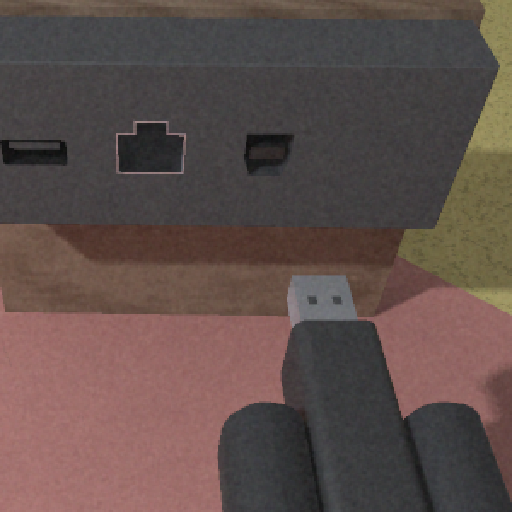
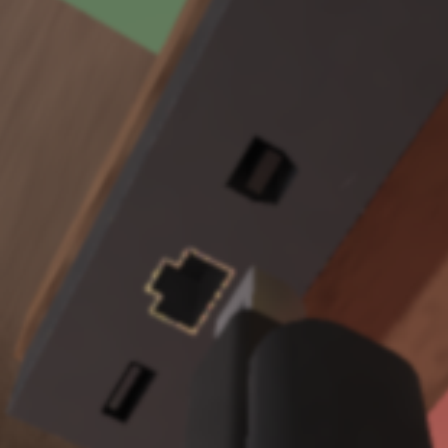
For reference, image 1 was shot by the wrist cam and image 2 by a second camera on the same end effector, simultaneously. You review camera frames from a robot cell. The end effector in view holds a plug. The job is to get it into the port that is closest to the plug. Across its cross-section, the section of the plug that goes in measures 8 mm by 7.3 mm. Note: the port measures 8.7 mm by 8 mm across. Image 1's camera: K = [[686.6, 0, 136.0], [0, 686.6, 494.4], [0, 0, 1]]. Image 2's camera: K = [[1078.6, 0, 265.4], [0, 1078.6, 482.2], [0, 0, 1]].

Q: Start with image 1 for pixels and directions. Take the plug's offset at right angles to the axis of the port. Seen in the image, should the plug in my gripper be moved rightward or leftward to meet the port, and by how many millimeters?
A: Leftward, 3.5 mm
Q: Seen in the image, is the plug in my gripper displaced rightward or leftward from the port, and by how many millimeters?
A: Rightward, 3.5 mm
